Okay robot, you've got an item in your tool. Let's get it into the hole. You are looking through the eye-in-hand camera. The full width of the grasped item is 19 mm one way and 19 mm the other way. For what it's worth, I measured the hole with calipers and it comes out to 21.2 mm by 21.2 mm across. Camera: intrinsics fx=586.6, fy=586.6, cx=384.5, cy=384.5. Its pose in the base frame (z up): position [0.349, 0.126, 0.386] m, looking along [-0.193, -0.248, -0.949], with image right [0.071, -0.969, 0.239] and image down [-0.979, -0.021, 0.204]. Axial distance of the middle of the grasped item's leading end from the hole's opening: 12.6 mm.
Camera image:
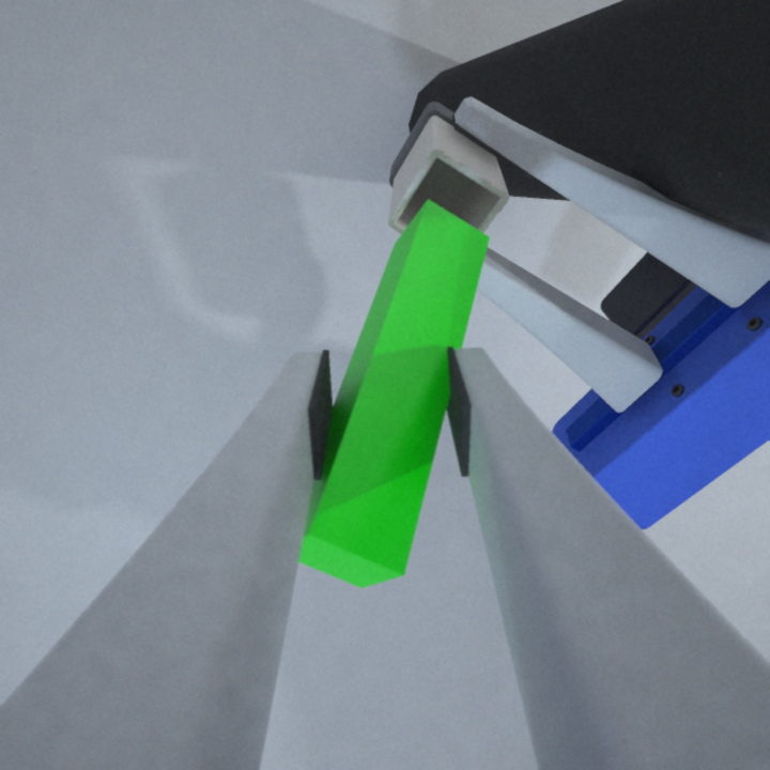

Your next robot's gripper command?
Swing the item's back end 15° right and 18° closer to the camera, pivoting on its tip. Shift the item 2.5 mm right and 3.3 mm closer to the camera. Then push it straight in.
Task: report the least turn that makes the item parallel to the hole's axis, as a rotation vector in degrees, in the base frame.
[10, 20, 0]
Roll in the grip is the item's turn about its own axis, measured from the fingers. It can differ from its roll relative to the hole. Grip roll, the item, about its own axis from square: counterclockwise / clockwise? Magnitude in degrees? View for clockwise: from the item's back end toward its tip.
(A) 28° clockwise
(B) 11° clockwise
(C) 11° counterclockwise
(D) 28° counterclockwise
A
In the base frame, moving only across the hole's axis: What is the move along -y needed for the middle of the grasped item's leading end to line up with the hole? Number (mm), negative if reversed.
1.4
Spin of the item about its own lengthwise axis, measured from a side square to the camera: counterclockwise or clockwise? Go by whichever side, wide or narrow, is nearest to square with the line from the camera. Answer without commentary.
Clockwise
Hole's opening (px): (447, 211)
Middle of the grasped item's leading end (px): (440, 240)
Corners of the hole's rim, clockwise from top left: (436, 157), (500, 198), (457, 259), (396, 222)
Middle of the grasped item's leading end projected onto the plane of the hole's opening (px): (439, 223)
